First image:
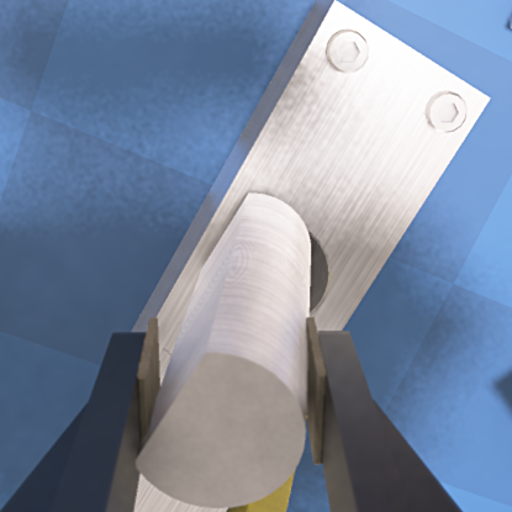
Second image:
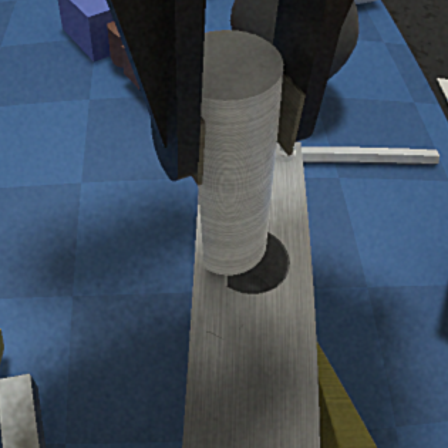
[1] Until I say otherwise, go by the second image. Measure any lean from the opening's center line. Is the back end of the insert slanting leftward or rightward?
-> It slants leftward.
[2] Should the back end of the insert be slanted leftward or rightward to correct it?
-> It should be slanted rightward.
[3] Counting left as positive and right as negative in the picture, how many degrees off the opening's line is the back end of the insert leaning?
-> 3.8°
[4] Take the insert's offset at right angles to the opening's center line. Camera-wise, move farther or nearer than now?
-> Nearer
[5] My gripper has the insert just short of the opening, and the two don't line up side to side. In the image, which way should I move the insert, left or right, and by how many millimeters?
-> Right, 6.2 mm
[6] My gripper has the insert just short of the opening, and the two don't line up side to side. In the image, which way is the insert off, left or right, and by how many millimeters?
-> Left, 6.2 mm
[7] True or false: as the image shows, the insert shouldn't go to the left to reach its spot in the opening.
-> True
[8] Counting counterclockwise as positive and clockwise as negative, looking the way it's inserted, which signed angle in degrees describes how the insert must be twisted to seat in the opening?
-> 1.5°
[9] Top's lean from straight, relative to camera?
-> 4.2° toward the camera.
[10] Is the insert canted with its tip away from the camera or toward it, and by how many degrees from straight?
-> Tip away from the camera, 4.2°
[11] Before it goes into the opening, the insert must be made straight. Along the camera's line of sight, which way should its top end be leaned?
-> Away from the camera
